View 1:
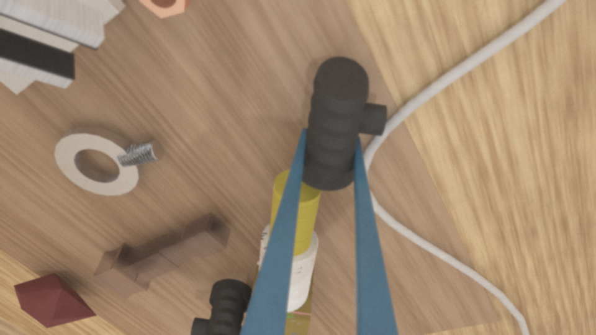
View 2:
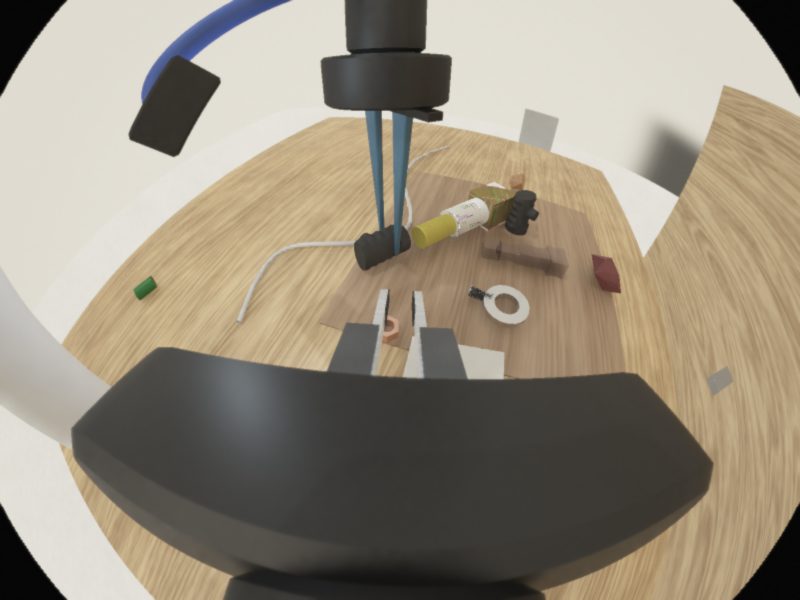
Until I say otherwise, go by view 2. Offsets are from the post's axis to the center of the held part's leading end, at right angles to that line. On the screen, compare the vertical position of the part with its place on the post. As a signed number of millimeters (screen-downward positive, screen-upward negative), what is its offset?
-7 mm

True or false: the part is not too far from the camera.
False
